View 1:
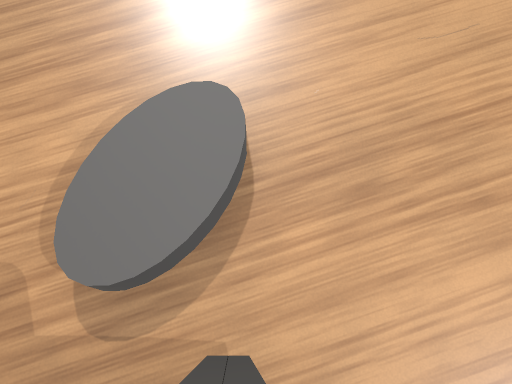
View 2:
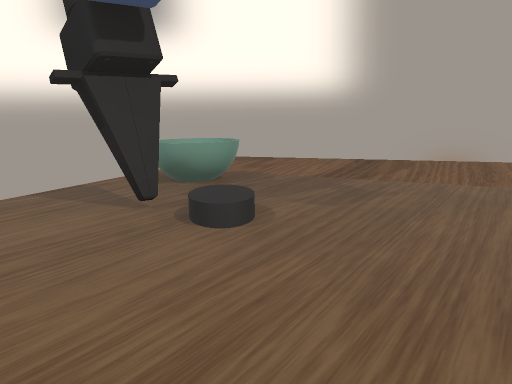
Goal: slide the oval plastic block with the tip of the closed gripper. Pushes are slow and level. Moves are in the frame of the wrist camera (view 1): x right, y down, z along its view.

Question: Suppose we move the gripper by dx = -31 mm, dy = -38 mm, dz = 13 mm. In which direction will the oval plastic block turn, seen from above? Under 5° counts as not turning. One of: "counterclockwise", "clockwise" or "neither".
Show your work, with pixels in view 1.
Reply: The push goes from (228, 366) to (135, 233).
In view 1, it goes mostly up.
The center of mass is at (158, 183).
The push's line passes left of the center of mass.
Pushing up, left of the center of mass, turns it clockwise.
Answer: clockwise
